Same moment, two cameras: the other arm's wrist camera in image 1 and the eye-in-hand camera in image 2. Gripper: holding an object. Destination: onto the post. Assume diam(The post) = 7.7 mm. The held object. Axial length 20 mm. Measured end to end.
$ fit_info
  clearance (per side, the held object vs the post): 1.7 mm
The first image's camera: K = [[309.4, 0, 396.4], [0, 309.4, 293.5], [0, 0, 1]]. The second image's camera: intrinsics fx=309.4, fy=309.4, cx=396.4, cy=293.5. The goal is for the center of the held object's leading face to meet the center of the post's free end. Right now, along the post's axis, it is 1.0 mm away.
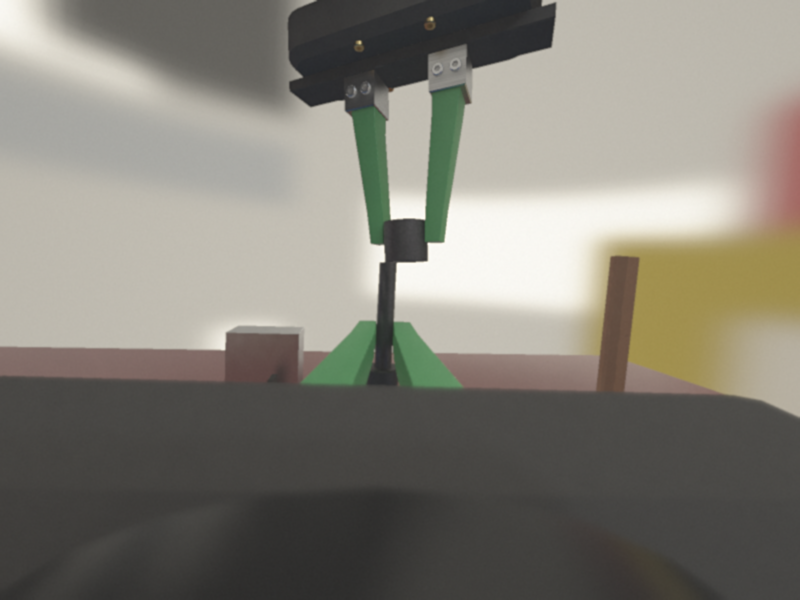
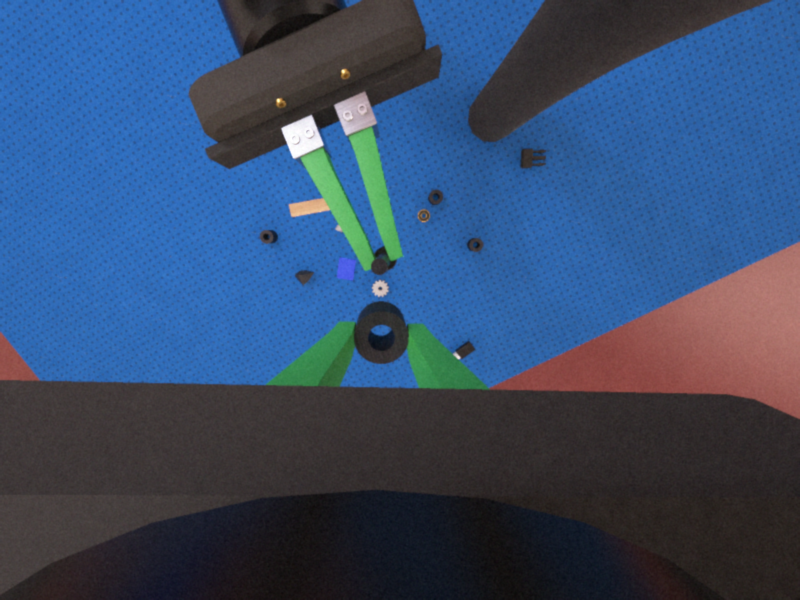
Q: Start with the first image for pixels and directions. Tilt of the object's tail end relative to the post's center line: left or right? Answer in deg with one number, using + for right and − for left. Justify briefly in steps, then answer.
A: Leading end at (406, 262)
20 mm back along its center line: (405, 222)
If it were straight, that would be at (408, 222)
The difference has a component of 3.1 px left
At about 1.98 px/mm, that's 3.1 / 1.98 = 1.6 mm
Its tail end leans asin(1.6 / 20) = 5° that way, so its leading end points right
Answer: -5
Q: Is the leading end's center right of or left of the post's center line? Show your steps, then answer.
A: Leading end at (406, 262), post at (388, 262)
Gap along the axis ≈ 1.0 mm
Pushed straight on, it lands at (406, 264)
Its miss has a component of 18.0 px right
Scale that way ≈ 2.13 px/mm
Offset = 18.0 / 2.13 = 8.5 mm
Answer: right
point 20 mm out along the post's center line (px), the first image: (390, 214)
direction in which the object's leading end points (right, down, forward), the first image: [0.02, 1.00, 0.06]
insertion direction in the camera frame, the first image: [-0.05, 1.00, 0.08]
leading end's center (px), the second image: (381, 324)
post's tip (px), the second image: (379, 266)
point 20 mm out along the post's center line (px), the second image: (375, 271)
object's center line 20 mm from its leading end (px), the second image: (381, 338)
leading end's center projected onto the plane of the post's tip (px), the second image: (381, 323)
